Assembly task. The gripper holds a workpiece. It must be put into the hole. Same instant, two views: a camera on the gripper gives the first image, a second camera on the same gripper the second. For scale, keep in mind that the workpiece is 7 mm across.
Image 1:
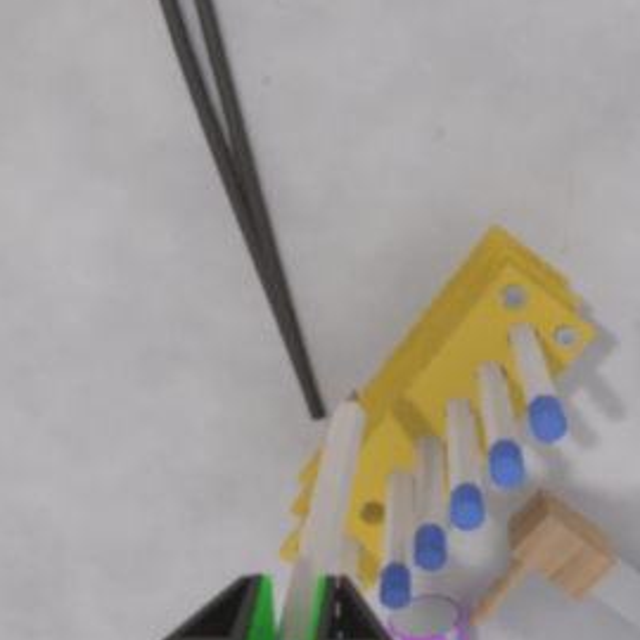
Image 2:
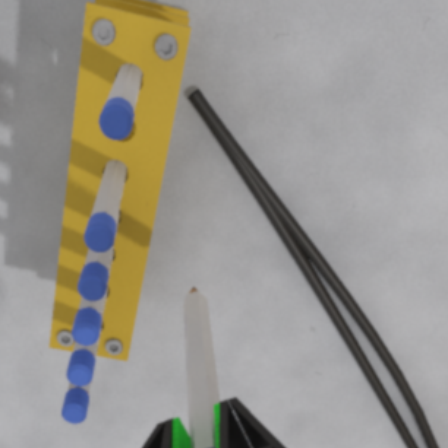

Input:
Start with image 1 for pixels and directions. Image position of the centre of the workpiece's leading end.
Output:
(355, 391)

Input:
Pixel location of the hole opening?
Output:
(373, 513)

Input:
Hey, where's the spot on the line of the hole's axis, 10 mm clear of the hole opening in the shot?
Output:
(371, 533)

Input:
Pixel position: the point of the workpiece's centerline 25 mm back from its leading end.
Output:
(342, 446)

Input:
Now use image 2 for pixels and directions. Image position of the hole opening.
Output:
(122, 127)

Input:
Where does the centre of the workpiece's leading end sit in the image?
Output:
(193, 287)

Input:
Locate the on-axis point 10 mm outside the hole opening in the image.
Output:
(120, 136)

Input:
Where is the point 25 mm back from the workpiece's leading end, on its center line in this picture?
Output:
(196, 322)

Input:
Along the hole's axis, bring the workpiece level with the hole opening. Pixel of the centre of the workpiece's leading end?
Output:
(192, 261)

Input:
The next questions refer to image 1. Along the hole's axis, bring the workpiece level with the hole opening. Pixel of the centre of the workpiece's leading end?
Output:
(360, 360)

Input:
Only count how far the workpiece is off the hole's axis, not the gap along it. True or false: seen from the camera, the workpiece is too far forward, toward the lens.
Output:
True

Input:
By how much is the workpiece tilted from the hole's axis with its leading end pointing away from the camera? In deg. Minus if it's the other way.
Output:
-4

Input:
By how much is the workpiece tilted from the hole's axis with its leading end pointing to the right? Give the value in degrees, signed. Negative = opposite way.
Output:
2

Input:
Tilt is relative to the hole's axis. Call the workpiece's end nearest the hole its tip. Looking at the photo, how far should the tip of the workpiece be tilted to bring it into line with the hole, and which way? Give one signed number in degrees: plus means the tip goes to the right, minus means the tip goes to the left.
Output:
-2°

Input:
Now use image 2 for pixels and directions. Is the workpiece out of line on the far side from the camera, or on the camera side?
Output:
On the far side from the camera, 38.3 mm.

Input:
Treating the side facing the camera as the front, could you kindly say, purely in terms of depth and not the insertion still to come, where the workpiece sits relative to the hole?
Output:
Behind it

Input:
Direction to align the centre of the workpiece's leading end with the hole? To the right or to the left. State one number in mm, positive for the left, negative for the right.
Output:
23.6

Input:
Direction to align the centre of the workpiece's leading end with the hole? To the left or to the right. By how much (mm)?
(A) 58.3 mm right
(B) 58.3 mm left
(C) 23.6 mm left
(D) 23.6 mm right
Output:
C
